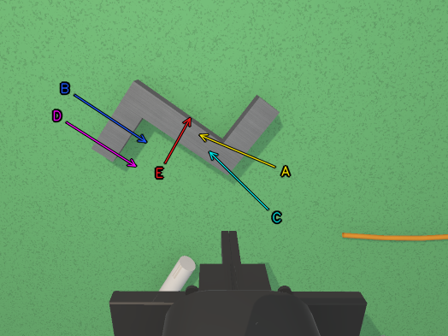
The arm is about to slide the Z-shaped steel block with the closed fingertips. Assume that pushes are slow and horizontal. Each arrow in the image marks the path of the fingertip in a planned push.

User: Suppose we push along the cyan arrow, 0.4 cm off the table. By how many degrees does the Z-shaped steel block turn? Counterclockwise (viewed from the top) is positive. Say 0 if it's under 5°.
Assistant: 0
